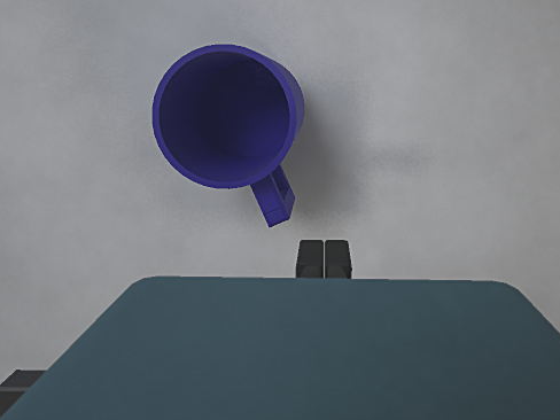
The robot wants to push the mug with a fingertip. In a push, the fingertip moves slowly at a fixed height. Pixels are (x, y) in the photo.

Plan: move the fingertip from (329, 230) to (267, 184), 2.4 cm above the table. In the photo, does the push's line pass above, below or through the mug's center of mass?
Below it

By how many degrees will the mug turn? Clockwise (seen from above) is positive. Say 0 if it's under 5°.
15
